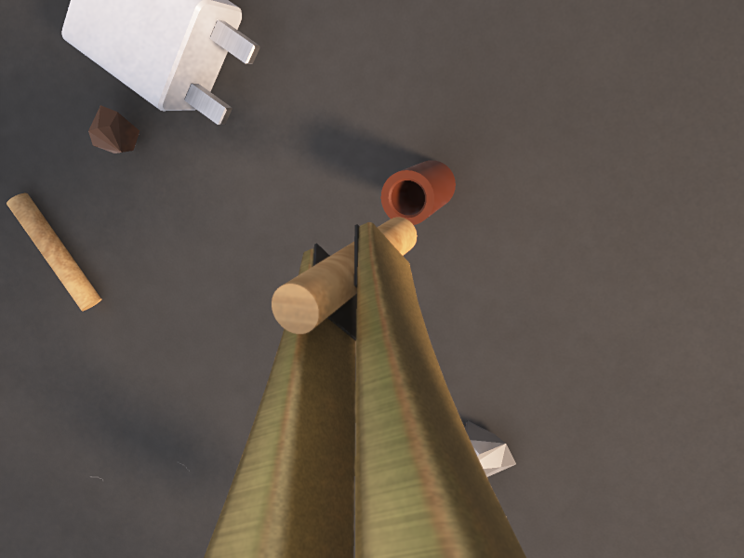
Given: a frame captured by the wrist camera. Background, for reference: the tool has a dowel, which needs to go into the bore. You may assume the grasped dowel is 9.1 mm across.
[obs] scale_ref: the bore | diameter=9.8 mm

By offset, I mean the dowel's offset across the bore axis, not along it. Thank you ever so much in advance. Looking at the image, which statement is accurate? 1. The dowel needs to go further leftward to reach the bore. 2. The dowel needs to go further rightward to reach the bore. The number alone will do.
1
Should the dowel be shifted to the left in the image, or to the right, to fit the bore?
It should be shifted to the left.
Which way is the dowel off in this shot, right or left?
It's off to the right.
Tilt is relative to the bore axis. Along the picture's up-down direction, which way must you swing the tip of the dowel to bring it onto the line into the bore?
Downward
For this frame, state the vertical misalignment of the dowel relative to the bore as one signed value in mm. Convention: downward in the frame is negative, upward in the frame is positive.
-6.2 mm
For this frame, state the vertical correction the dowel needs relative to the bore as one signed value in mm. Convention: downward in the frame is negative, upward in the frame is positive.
+6.2 mm
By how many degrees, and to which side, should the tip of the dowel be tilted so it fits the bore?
3° to the left
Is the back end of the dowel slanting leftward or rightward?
It slants leftward.
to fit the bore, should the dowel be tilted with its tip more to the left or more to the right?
left
